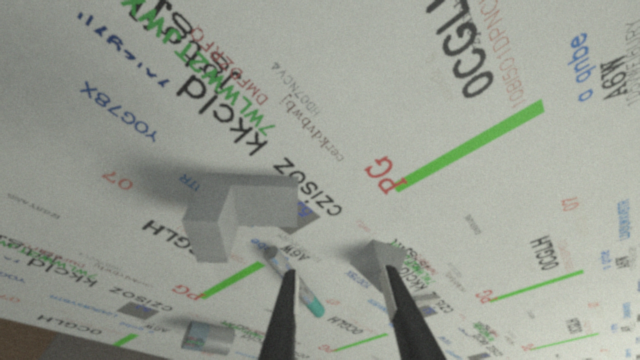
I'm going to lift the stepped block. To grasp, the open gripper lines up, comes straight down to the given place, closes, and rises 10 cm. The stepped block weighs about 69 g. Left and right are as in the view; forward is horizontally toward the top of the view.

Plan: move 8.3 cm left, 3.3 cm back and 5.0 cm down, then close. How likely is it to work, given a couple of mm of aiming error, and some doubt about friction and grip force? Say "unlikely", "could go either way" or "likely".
likely

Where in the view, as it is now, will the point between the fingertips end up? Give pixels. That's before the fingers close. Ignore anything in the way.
(210, 236)

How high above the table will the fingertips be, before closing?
4.4 cm

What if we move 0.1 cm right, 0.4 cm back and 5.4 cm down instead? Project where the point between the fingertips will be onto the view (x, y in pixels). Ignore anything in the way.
(332, 197)

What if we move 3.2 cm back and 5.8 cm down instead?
(329, 222)

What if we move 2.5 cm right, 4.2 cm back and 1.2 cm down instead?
(375, 292)

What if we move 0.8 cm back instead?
(338, 282)

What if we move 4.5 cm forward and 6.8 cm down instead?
(331, 116)

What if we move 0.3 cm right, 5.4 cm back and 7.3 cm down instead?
(331, 227)

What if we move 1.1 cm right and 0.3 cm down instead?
(362, 267)

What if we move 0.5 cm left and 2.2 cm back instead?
(328, 296)
